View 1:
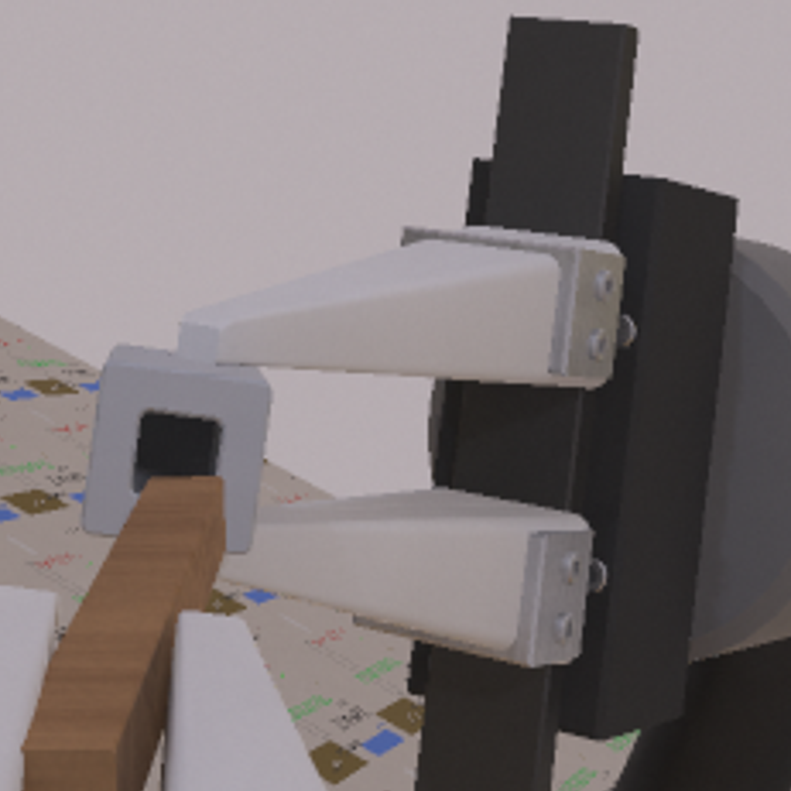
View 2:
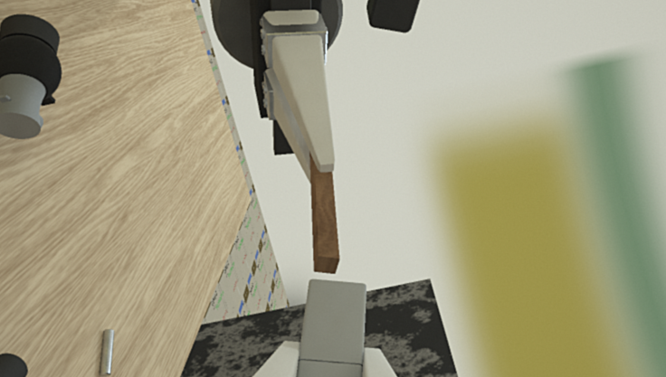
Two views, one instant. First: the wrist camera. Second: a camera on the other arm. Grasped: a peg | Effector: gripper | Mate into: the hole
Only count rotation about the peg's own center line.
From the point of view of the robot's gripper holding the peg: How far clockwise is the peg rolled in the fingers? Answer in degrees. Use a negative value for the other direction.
-10
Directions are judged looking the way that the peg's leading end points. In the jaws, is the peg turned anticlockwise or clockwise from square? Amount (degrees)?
Anticlockwise, 10 degrees
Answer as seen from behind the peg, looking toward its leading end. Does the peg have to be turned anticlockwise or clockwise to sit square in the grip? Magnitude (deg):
Clockwise, 10 degrees
